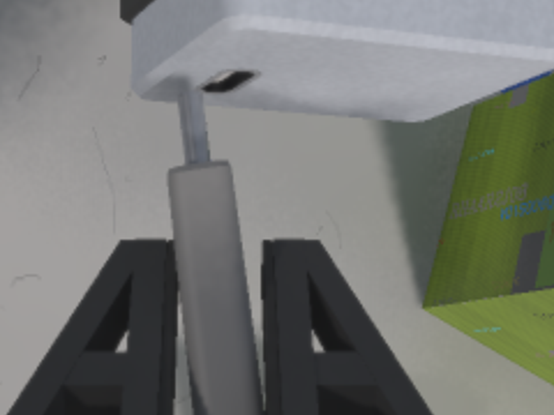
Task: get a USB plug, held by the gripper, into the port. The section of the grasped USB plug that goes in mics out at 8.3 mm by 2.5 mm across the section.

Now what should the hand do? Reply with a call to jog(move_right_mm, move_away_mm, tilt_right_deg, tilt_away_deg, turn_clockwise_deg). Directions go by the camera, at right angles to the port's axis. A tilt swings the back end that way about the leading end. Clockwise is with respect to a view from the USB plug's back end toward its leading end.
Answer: jog(3.9, 0.6, -7, -3, 23)

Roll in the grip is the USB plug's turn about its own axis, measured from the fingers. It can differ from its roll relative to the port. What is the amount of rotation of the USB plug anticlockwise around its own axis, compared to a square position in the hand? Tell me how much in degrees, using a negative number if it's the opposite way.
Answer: -0.3

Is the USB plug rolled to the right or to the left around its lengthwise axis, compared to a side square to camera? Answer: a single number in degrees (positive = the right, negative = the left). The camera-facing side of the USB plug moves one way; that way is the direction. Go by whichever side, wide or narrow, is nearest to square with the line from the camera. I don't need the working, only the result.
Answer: 0.3

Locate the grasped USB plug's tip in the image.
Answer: (189, 98)

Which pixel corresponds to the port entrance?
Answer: (227, 81)

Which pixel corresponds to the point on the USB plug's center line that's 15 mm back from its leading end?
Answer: (209, 261)

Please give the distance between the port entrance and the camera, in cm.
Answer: 11.7 cm

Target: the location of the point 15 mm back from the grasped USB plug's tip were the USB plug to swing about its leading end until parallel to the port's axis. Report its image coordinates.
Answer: (190, 262)

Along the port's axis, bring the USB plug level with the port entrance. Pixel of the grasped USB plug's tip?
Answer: (189, 80)

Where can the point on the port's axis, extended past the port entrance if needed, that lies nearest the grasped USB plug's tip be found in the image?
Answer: (228, 99)

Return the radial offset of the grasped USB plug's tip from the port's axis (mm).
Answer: 3.9

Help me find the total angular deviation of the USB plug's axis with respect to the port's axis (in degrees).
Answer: 7.7
